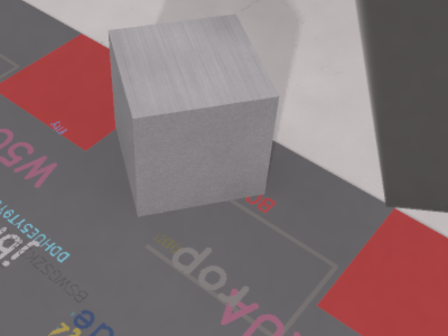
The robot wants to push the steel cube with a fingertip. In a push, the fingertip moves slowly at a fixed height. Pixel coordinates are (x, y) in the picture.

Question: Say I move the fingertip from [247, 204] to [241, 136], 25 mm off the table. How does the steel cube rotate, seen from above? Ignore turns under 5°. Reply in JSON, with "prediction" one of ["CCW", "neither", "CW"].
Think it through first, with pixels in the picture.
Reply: In the picture, it goes mostly up.
The center of mass is at [187, 113].
The push's line passes right of the center of mass.
Pushing up, right of the center of mass, turns it counterclockwise.
Answer: {"prediction": "CCW"}
